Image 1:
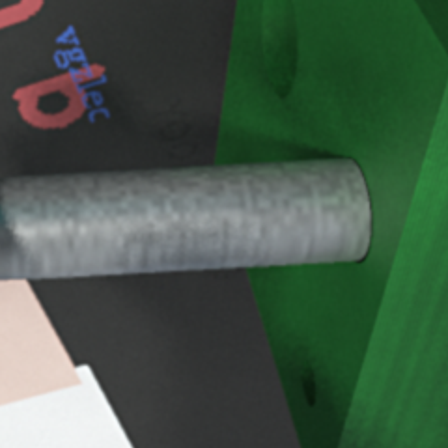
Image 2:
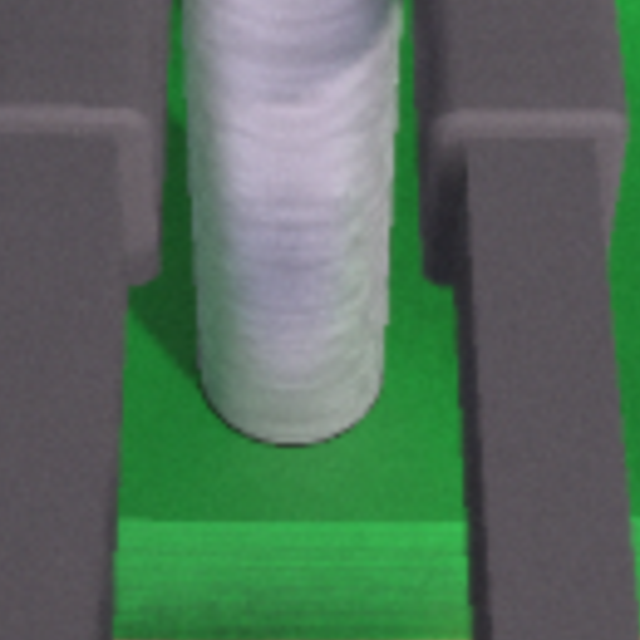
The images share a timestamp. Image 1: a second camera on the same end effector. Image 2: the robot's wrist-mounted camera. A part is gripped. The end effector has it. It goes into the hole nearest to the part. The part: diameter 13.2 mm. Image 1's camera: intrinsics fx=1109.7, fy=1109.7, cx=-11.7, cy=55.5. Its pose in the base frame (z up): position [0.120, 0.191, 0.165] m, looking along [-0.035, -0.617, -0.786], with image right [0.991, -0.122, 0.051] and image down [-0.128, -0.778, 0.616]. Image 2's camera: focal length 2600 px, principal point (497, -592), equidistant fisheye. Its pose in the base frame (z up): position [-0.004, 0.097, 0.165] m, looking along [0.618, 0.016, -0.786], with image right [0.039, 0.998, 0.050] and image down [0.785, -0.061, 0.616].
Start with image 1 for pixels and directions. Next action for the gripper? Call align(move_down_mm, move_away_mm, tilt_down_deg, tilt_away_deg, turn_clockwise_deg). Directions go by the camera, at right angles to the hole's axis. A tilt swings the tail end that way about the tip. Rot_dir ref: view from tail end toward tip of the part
align(0.1, 0.1, 0, 0, 0)
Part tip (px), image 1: (351, 208)
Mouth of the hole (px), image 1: (352, 209)
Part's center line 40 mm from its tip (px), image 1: (44, 226)
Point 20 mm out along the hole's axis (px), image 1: (199, 217)
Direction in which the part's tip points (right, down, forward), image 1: [1.00, -0.05, 0.03]
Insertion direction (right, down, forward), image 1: [1.00, -0.05, 0.03]
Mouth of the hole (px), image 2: (289, 366)
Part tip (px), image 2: (291, 365)
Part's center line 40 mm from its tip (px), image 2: (291, 28)
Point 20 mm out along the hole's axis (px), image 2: (289, 213)
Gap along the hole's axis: 0.2 mm
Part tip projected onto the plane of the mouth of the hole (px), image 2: (291, 366)
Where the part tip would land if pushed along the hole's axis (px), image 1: (352, 208)
